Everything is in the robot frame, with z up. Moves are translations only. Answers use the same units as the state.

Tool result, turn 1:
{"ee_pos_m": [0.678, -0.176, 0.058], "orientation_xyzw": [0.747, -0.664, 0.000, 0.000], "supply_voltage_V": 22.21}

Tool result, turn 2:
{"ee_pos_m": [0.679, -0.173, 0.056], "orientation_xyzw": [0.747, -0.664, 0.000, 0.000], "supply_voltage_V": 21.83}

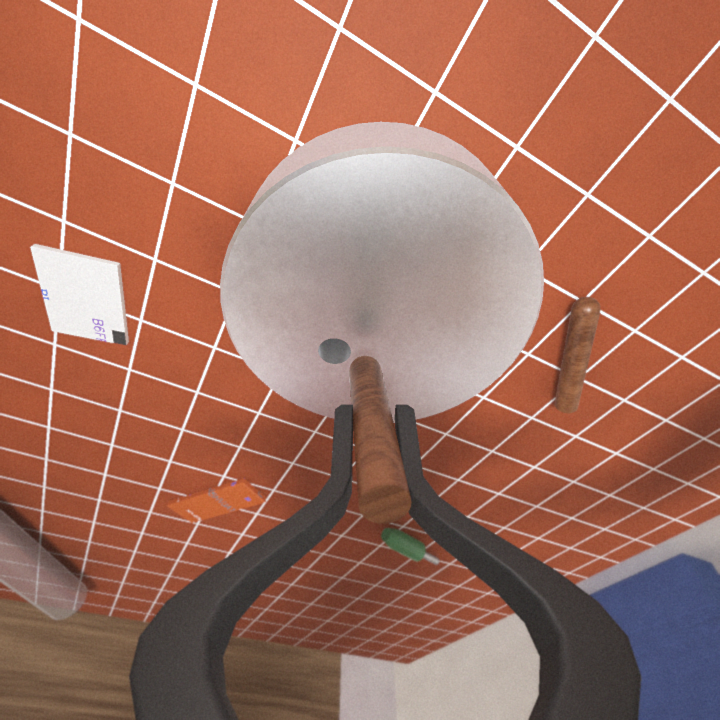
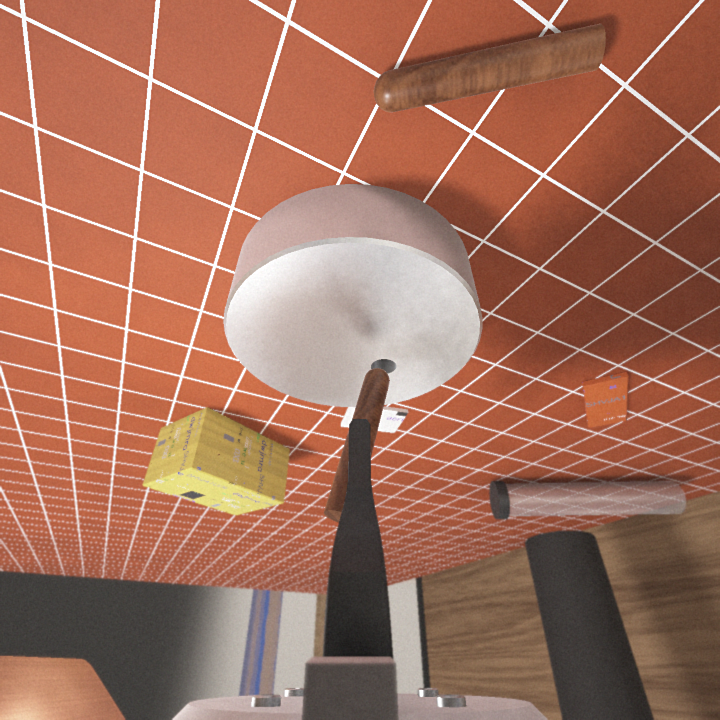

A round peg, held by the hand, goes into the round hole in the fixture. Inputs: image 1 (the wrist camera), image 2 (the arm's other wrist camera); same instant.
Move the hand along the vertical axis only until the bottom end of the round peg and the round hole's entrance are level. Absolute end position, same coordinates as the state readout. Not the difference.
[0.679, -0.173, 0.048]
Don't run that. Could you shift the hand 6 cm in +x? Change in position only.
[0.060, 0.000, 0.000]
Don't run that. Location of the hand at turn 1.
[0.678, -0.176, 0.058]
